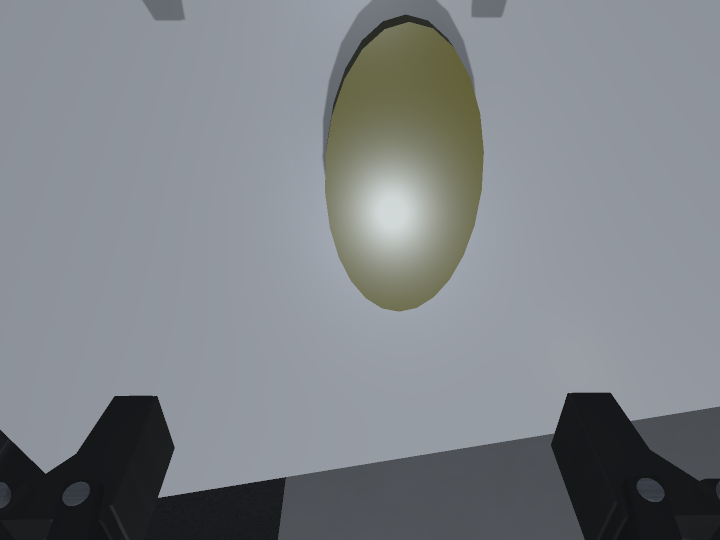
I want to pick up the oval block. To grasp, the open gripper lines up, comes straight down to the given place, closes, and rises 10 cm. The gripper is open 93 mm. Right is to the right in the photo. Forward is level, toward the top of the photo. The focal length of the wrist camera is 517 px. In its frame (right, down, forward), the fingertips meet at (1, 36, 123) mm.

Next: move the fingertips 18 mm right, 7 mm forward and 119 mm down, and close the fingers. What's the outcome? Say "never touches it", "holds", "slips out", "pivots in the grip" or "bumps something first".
holds

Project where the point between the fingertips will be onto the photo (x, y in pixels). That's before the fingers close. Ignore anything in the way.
(404, 180)

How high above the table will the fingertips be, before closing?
9 mm

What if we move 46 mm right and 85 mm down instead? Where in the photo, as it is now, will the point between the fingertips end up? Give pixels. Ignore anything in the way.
(483, 236)

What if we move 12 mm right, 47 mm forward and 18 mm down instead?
(417, 210)

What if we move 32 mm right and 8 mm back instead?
(491, 443)

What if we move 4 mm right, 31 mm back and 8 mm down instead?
(376, 471)
